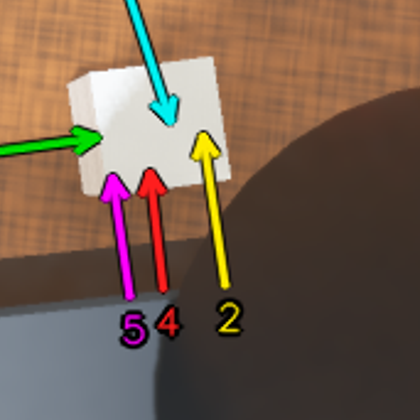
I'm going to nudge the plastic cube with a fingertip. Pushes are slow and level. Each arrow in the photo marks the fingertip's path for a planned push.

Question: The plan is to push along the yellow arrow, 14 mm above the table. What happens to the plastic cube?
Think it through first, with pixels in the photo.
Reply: The push goes from (225, 285) to (203, 136).
In the photo, it goes mostly up.
The center of mass is at (144, 128).
The push's line passes right of the center of mass.
Pushing up, right of the center of mass, turns it counterclockwise.
Answer: It slides, and turns counterclockwise by about 30° (seen from above).
